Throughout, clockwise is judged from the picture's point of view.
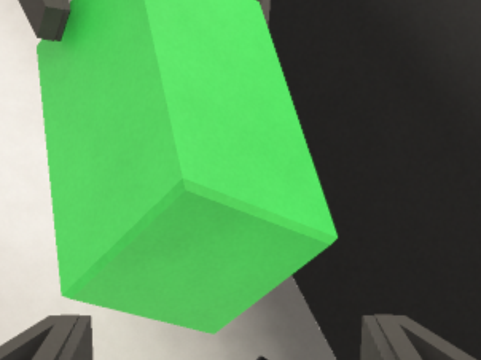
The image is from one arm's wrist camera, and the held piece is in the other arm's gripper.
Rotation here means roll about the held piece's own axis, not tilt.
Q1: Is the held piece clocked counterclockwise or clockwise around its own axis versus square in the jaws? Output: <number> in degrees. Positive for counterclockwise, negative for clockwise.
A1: -17
